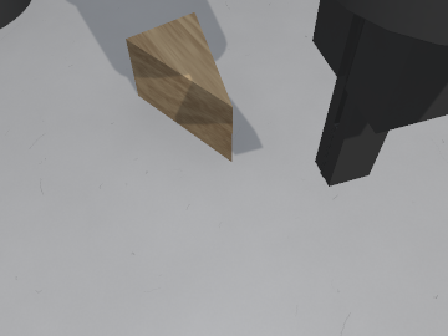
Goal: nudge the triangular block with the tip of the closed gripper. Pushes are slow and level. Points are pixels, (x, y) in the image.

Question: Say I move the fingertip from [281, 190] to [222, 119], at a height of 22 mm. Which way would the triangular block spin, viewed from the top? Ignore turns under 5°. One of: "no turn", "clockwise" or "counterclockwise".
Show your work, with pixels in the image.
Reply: In the image, it goes mostly up.
The center of mass is at [185, 79]. Projected to the push's height, it's at [184, 74].
The push's line passes through the center of mass.
Pushing up, through the center of mass, slides it with almost no turn.
Answer: no turn
